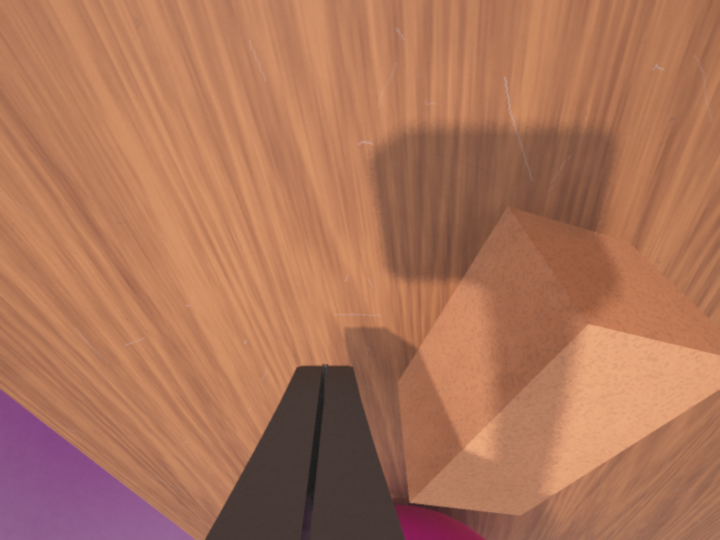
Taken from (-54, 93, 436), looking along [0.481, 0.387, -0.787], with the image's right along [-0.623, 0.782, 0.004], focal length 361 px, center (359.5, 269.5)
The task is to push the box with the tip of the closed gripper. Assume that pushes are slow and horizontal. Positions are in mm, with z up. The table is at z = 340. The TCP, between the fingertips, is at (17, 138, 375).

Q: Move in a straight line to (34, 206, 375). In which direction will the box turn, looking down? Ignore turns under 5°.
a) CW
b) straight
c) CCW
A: c

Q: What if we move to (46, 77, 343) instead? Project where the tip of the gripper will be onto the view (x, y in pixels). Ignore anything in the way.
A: (126, 258)

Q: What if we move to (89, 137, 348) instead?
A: (231, 397)
